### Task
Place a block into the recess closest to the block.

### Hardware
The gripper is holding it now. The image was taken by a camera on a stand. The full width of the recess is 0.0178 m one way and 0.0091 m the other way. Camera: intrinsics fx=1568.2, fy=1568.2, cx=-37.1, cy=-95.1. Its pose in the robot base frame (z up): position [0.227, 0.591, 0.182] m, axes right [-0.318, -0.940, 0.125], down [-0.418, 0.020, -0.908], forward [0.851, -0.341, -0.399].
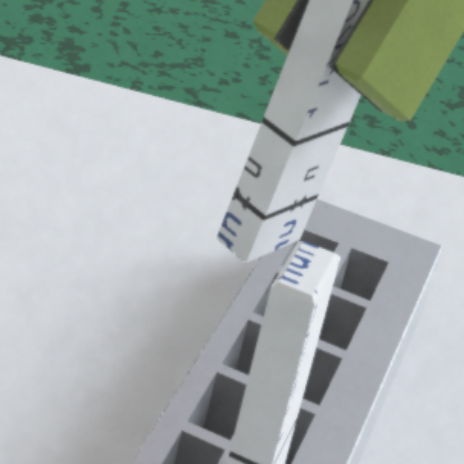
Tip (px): (256,242)
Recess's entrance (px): (223,405)
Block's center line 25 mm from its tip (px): (299,137)
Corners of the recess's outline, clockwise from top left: (216,371), (258,389), (230,440), (187,421)
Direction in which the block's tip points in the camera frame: [-0.24, 0.87, 0.43]
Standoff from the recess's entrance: 39.5 mm
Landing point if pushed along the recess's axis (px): (217,402)
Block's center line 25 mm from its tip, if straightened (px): (283,131)
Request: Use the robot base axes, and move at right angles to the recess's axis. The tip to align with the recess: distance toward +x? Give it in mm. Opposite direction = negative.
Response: -0.8
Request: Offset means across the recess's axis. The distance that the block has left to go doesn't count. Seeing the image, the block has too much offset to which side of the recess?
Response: The left
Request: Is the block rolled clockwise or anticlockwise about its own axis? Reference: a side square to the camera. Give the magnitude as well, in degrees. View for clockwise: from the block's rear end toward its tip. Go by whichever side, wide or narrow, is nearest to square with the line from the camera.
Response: 28 degrees clockwise
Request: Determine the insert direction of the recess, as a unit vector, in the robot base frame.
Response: [0.00, 0.00, -1.00]
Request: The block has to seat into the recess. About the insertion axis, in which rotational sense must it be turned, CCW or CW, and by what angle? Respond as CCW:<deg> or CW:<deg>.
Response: CCW:22
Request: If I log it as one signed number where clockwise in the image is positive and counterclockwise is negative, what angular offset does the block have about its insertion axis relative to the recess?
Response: 22°
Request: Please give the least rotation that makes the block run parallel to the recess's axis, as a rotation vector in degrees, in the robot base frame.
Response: [-5, 5, 0]
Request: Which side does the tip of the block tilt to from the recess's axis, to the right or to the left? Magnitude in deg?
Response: 7 degrees left
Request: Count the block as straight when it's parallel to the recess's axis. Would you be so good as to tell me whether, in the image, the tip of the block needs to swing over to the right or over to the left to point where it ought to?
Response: It needs to swing 7° over to the right.
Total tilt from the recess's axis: 7 degrees
